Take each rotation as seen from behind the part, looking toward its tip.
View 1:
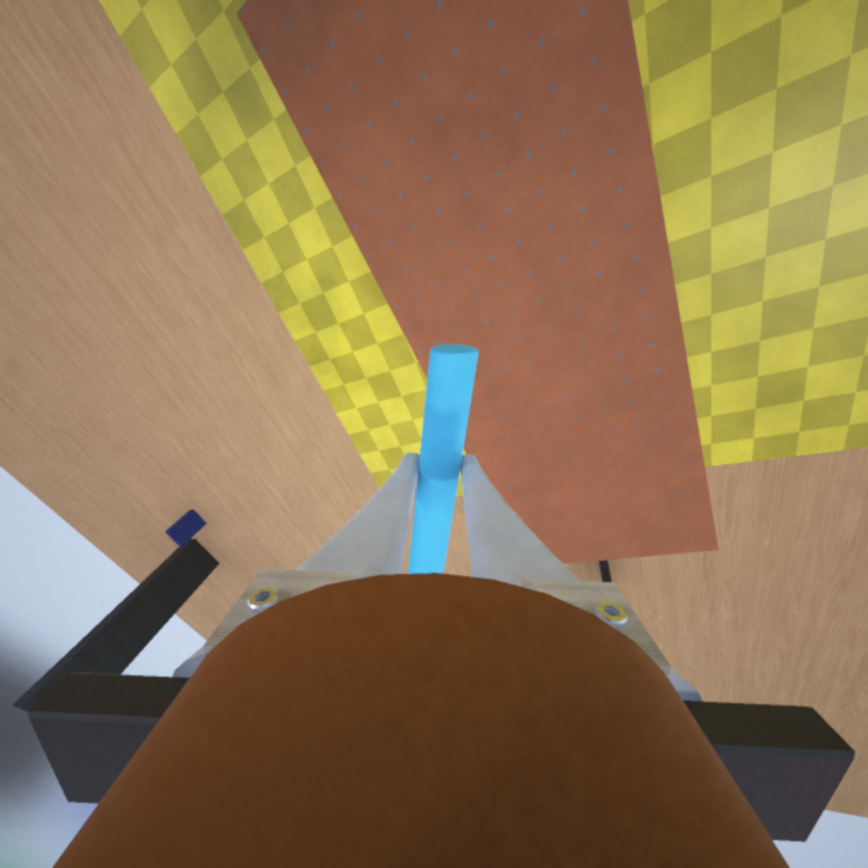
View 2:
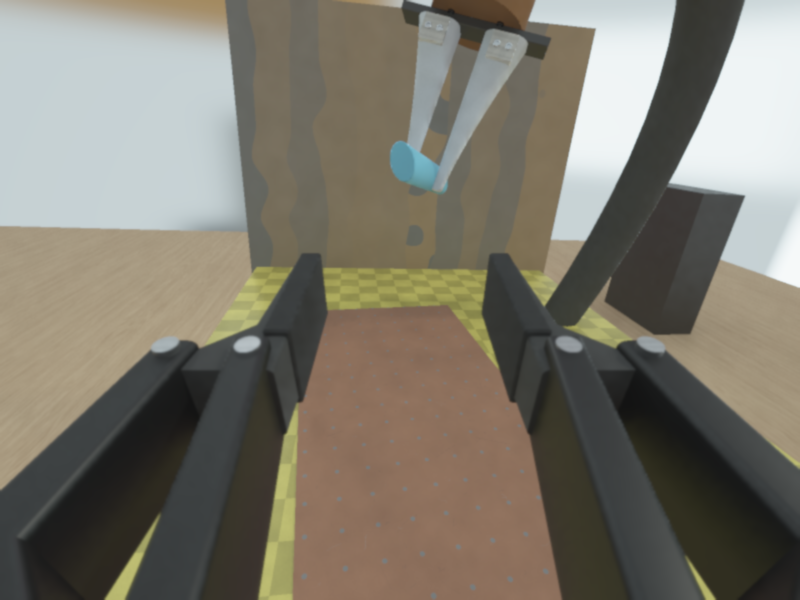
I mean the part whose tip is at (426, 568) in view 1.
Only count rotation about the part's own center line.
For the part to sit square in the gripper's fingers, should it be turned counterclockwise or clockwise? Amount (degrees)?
31° counterclockwise

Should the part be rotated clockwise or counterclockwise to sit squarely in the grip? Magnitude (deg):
31° counterclockwise
